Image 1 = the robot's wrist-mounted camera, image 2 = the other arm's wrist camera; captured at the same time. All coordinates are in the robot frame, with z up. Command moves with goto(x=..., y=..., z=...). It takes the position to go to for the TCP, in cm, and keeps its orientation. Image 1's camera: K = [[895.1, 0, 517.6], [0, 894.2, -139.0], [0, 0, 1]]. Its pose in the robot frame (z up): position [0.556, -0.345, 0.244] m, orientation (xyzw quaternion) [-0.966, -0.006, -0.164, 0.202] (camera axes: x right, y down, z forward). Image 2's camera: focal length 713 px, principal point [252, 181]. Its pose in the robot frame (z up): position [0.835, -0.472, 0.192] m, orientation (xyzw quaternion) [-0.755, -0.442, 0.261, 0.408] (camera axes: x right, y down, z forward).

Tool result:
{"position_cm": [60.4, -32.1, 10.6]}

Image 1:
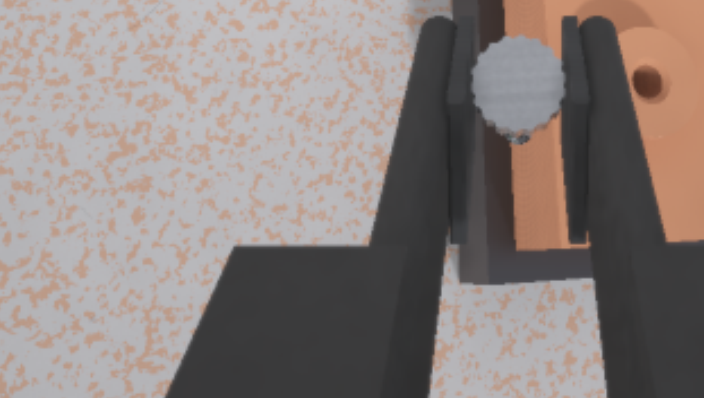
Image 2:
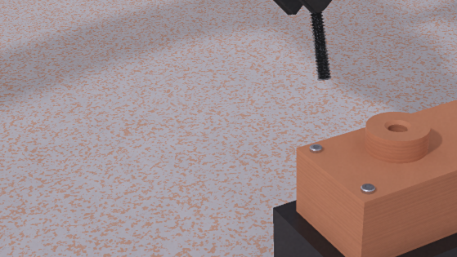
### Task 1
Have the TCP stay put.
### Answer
goto(x=60.4, y=-32.1, z=10.6)

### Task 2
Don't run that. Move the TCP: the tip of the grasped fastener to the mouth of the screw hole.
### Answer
goto(x=63.8, y=-31.0, z=9.7)
